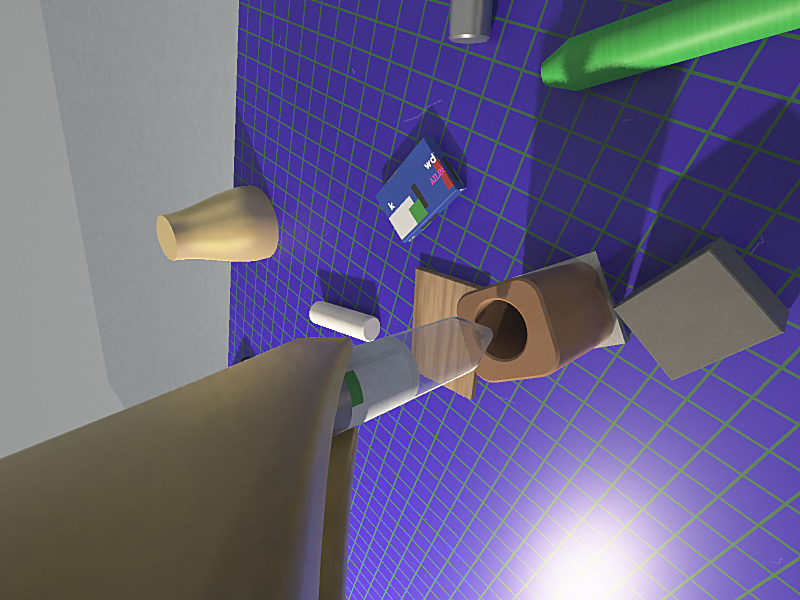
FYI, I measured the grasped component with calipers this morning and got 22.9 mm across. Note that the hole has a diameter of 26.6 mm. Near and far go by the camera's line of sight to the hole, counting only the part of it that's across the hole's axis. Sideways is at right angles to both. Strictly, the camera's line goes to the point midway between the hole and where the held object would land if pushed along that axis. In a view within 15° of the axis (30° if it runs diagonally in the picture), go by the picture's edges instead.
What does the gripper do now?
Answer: It's lined up and straight, so slide it straight in.
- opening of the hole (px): (498, 330)
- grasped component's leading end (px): (487, 333)
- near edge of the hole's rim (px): (523, 320)
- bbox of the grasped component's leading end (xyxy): [481, 327, 493, 340]
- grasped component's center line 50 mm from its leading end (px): (406, 364)
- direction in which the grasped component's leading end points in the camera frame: [0.70, -0.17, 0.69]
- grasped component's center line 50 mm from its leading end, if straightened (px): (405, 365)
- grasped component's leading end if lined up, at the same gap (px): (489, 333)
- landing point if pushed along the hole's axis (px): (496, 330)
